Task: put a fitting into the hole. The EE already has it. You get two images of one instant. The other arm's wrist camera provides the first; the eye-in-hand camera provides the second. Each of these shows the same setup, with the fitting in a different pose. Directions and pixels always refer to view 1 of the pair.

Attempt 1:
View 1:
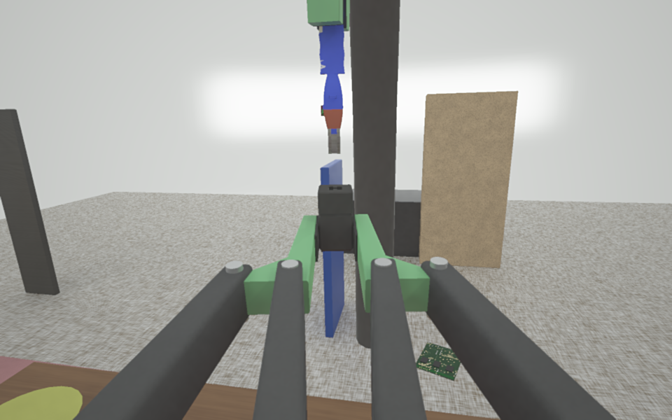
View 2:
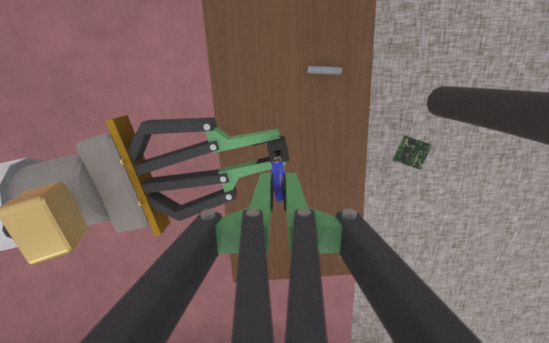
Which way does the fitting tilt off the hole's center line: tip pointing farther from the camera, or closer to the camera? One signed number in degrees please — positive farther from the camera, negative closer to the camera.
-0.2
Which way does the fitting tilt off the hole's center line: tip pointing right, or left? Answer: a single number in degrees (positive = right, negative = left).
0.4
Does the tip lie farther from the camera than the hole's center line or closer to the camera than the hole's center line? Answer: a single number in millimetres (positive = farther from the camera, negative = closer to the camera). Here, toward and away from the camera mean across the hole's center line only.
-0.1

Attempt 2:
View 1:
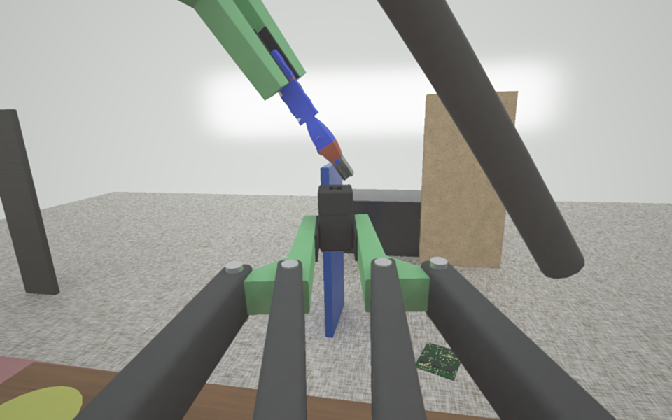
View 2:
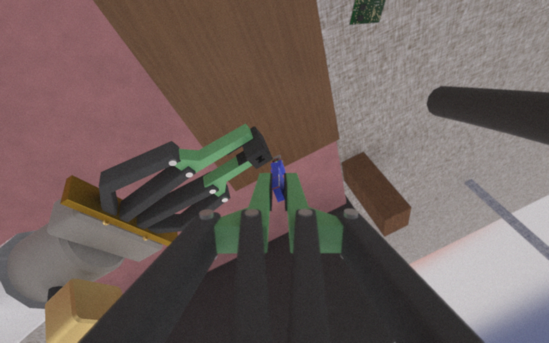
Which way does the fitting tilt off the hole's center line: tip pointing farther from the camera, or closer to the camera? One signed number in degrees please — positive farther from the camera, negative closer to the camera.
1.9
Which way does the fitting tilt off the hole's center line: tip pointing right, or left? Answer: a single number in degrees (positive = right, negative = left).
33.4
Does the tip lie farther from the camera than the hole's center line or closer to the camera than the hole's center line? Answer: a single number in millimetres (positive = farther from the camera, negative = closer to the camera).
9.7

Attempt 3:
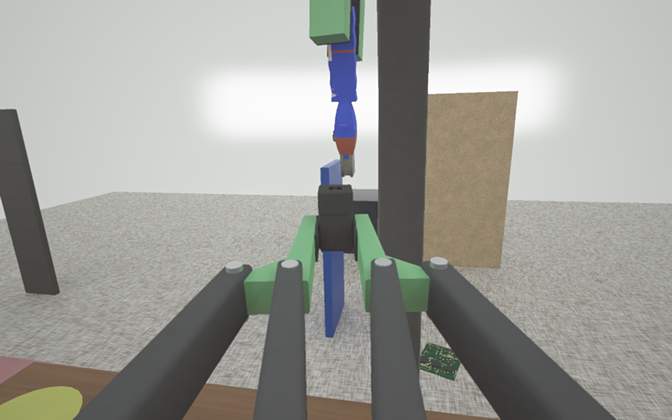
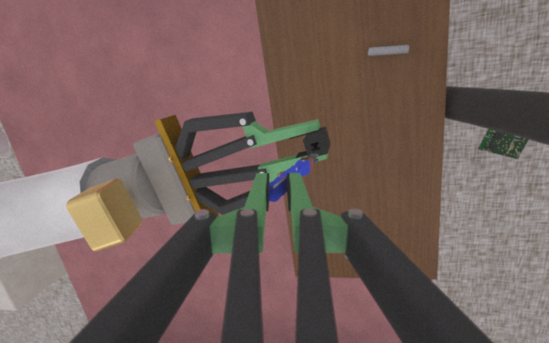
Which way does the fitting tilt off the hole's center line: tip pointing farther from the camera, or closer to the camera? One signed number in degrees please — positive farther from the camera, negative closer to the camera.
14.9
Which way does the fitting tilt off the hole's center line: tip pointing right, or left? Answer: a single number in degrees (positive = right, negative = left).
2.6
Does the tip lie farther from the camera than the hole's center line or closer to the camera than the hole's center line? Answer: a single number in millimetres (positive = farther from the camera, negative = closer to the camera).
-0.8

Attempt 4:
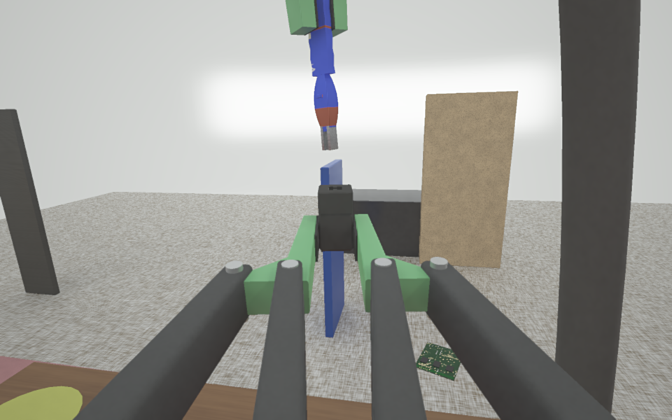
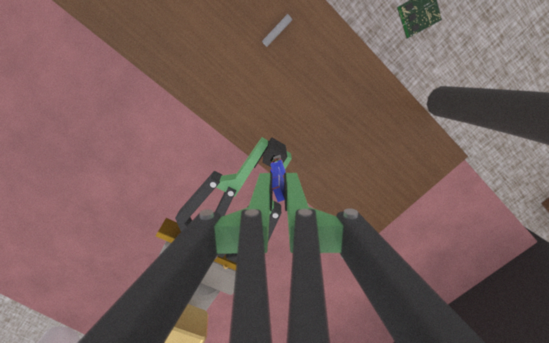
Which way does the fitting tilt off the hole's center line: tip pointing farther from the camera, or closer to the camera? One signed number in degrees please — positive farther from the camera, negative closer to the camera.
-4.0
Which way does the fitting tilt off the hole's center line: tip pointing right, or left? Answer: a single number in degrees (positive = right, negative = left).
3.9
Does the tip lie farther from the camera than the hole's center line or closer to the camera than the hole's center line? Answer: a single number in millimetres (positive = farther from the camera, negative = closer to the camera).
6.3

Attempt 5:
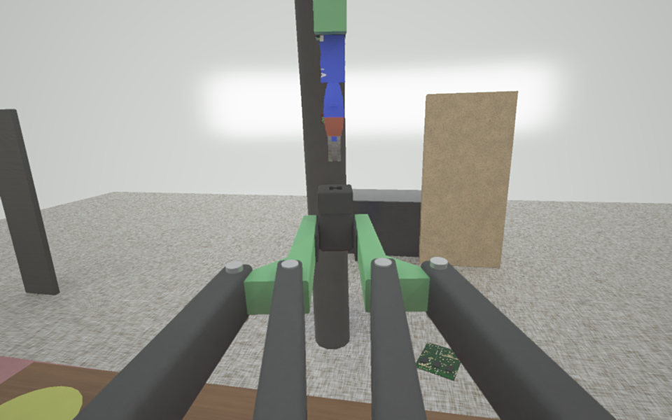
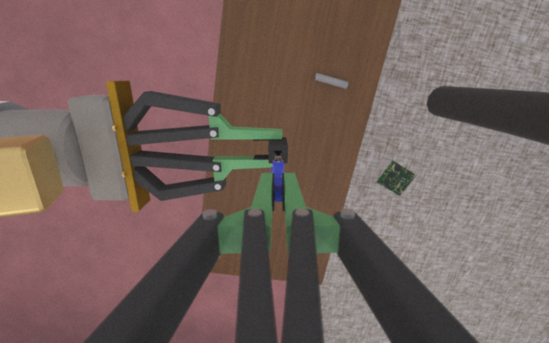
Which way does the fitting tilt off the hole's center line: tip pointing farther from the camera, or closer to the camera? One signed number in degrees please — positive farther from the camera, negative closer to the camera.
0.0
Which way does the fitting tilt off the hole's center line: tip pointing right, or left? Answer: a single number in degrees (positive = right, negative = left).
0.0
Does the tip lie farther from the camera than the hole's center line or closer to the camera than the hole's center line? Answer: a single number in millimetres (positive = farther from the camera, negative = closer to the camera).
0.0
